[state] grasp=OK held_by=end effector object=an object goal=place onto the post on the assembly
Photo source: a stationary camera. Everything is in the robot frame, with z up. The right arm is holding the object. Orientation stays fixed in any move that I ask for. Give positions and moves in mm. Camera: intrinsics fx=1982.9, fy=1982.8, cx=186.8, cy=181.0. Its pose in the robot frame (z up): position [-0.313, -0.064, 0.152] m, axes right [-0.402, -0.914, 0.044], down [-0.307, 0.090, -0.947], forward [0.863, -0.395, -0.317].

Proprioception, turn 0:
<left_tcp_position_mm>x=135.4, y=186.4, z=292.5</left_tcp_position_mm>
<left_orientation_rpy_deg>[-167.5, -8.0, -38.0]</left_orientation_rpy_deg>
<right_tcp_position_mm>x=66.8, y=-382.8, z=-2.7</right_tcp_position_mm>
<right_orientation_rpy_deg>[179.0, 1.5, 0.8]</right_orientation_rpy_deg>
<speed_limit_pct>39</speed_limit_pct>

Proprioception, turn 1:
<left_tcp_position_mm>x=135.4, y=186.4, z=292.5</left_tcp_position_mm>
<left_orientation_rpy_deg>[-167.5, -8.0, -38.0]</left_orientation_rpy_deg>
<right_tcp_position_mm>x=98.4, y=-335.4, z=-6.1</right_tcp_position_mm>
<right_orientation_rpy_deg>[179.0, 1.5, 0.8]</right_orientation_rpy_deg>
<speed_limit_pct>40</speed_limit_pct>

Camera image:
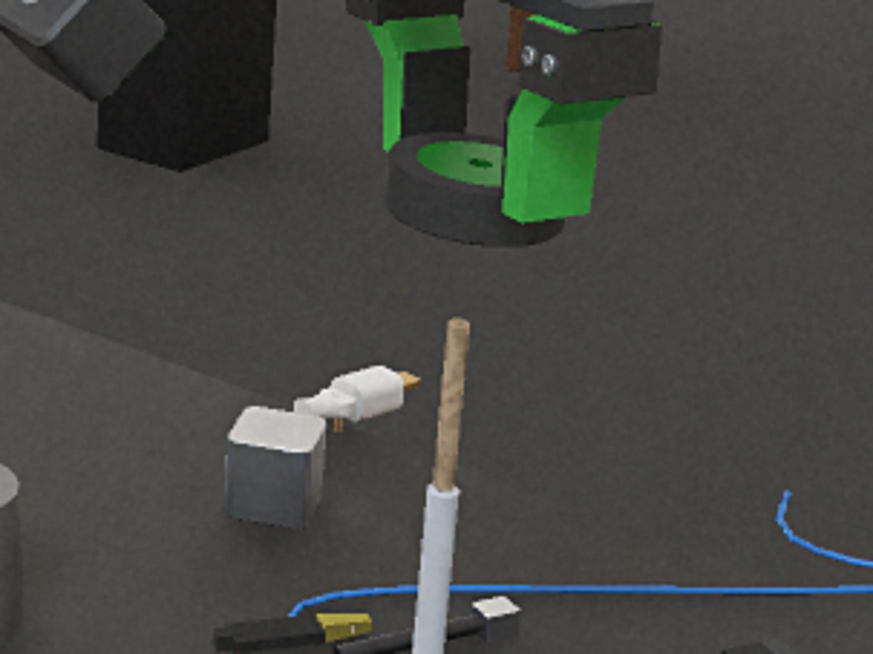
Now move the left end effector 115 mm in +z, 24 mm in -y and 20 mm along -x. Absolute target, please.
x=115.4, y=162.4, z=407.5
